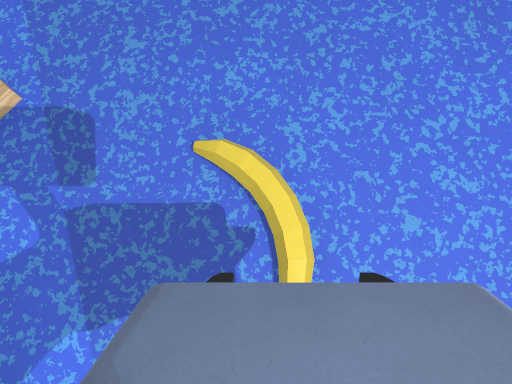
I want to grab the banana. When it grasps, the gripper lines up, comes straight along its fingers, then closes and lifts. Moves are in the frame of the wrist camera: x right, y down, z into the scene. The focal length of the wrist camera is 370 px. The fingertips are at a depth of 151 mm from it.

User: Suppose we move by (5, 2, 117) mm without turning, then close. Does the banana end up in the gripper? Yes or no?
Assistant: Yes

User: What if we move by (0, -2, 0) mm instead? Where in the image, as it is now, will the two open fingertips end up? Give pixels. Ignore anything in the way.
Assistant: (234, 273) and (359, 273)

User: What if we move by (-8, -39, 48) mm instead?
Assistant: (223, 184) and (318, 183)

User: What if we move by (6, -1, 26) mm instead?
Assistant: (249, 264) and (356, 263)

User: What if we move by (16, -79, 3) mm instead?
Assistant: (273, 87) and (396, 84)

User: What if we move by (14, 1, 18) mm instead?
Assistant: (267, 270) and (379, 269)

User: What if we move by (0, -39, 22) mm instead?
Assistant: (236, 183) and (346, 182)

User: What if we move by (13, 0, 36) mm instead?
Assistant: (263, 261) and (365, 261)

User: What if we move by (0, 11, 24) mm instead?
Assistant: (236, 288) and (344, 288)
